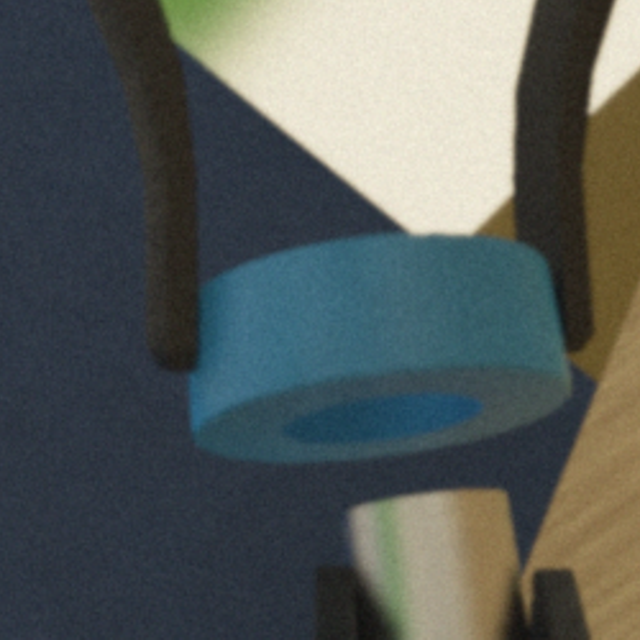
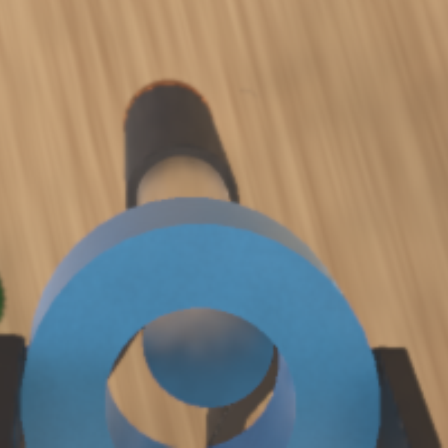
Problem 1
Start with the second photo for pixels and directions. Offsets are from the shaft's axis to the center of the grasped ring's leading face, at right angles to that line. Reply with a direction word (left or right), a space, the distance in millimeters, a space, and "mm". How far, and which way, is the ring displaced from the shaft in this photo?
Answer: left 2.2 mm
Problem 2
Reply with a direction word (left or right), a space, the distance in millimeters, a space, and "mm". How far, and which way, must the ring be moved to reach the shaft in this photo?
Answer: right 2.2 mm
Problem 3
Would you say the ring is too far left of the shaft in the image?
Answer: Yes
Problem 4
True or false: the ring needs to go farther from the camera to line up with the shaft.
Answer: True
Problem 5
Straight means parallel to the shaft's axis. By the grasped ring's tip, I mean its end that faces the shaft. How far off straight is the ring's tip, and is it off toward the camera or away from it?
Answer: 2°, away from the camera
